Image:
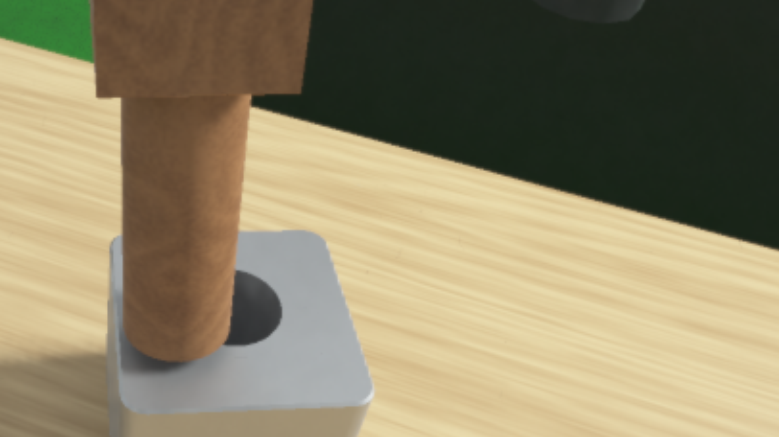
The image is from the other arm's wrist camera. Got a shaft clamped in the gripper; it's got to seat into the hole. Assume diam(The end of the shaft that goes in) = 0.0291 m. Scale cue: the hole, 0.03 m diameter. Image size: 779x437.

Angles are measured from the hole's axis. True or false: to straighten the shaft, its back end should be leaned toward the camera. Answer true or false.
true

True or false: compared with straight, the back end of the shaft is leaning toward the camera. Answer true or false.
false

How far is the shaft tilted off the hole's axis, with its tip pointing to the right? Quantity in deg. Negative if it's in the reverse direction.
3

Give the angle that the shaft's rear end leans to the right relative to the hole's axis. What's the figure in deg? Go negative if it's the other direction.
-3

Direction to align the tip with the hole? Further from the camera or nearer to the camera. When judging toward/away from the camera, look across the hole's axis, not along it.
further

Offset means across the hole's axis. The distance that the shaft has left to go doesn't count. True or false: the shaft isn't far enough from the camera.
True
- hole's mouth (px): [229, 305]
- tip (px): [176, 324]
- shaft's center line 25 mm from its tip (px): [179, 251]
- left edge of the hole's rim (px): [177, 298]
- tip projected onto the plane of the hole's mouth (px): [175, 330]
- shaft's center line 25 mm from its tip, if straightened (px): [183, 258]
